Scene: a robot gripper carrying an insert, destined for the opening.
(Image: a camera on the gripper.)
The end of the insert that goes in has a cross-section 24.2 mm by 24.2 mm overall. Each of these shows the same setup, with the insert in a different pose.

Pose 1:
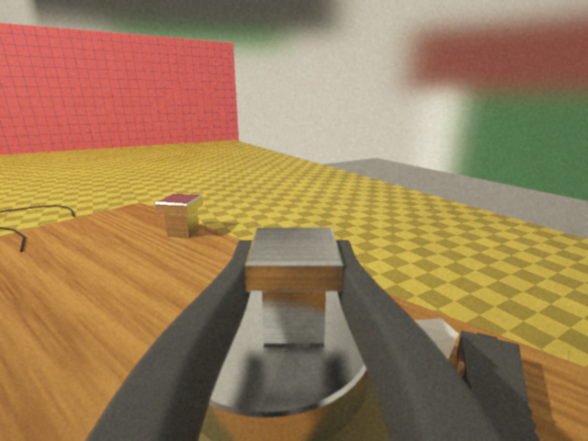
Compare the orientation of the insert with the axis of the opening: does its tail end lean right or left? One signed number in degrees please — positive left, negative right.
0.0
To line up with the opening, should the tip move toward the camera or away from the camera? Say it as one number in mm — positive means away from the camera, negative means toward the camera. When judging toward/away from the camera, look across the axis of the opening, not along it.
0.0
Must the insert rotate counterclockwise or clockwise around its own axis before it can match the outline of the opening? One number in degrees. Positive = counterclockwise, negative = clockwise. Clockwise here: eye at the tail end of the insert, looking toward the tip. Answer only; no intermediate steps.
0.0
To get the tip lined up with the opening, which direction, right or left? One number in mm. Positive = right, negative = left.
0.0
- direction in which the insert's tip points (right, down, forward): [0.00, 0.94, 0.35]

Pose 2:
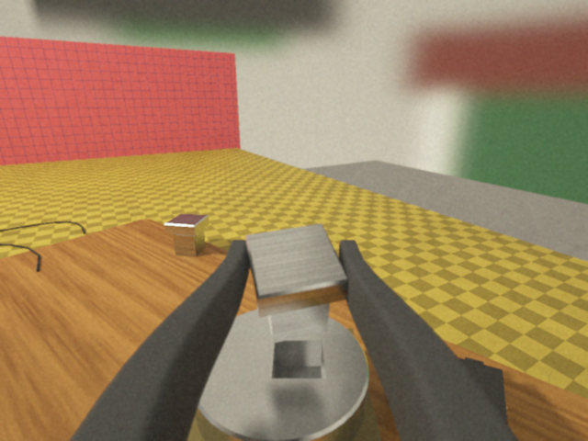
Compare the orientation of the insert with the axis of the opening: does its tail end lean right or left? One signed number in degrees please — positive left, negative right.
0.0
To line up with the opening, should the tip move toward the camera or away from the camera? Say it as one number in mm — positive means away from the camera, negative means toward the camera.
-0.8
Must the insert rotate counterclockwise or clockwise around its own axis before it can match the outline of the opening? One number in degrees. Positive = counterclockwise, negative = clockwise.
-13.4
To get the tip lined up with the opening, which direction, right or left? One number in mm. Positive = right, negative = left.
+2.2
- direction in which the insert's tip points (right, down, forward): [0.00, 0.78, 0.63]

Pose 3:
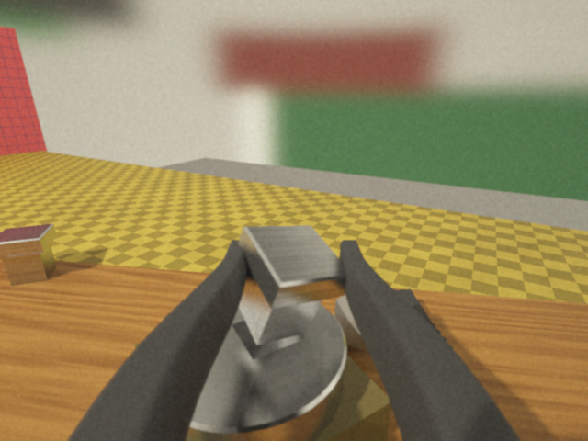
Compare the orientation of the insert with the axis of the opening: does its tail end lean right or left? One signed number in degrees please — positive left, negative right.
-17.7
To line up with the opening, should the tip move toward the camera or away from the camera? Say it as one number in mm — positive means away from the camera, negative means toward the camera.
-2.0
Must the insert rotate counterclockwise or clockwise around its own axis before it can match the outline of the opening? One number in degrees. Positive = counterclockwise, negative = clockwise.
-1.1
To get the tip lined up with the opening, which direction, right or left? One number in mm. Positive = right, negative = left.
-1.6
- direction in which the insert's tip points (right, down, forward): [-0.32, 0.82, 0.47]
